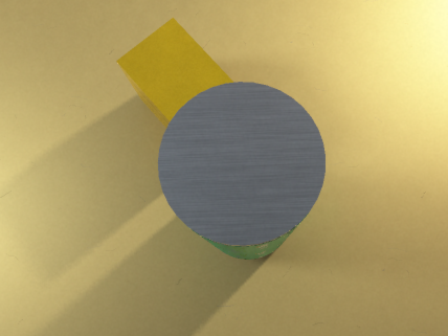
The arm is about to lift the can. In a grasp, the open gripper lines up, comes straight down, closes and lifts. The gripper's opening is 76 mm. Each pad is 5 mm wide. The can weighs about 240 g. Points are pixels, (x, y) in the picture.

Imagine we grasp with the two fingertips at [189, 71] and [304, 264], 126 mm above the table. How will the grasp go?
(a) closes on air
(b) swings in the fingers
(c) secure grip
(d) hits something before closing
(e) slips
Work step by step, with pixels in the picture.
Way in: clear.
The fingers overlap it by 8 mm from their tips.
Width at the pads: 52 mm
Once gripped, the pads press on it head-on.
Weight: about 240 g
Center of mass: [245, 194], 2 mm horizontally from the middle of where it's gripped
The pads can hold that.
Answer: c
